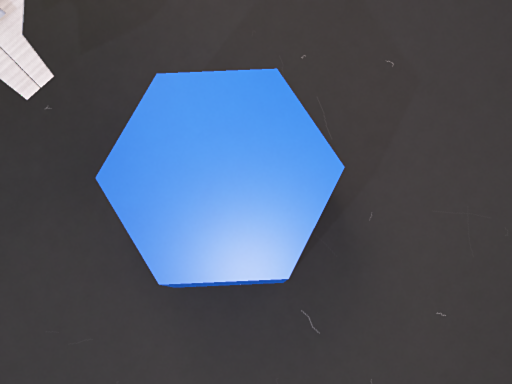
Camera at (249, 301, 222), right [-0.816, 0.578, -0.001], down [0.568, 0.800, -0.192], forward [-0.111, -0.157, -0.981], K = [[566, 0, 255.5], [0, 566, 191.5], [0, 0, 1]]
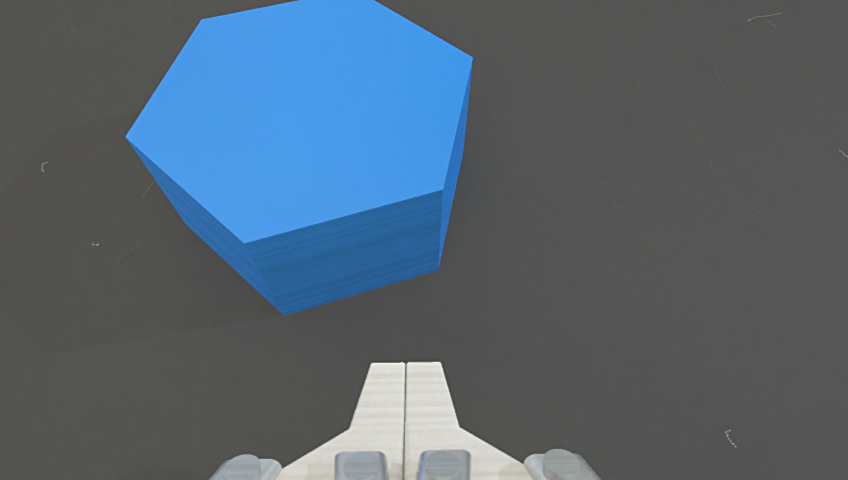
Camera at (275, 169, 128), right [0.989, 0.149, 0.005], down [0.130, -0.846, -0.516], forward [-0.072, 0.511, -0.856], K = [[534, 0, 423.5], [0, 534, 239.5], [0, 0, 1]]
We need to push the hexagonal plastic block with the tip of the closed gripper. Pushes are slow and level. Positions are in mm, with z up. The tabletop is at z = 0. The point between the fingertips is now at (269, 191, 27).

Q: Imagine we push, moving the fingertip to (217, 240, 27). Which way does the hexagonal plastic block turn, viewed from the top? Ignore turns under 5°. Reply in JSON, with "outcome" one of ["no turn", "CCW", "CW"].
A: {"outcome": "CW"}

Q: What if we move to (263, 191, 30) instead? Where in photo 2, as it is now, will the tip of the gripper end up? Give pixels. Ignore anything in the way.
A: (370, 406)

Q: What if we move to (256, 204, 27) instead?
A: (351, 342)
